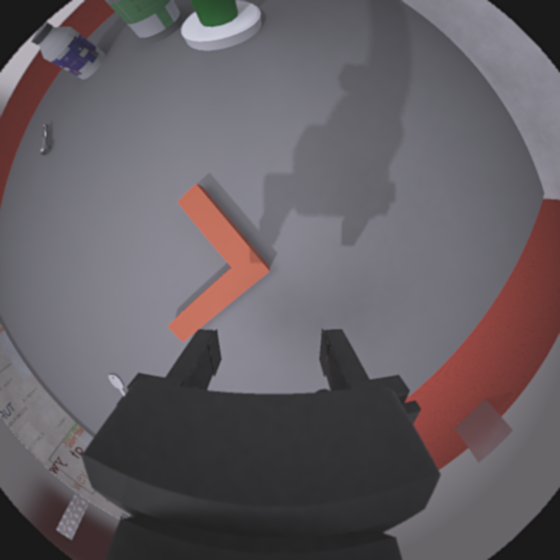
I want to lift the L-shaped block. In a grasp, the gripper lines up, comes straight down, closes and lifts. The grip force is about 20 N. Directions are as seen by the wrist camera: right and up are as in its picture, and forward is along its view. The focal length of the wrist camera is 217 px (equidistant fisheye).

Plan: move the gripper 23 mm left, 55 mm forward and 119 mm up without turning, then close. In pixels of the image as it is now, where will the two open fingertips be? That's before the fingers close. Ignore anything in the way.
[214, 186] and [279, 183]

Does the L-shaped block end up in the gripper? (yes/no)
no
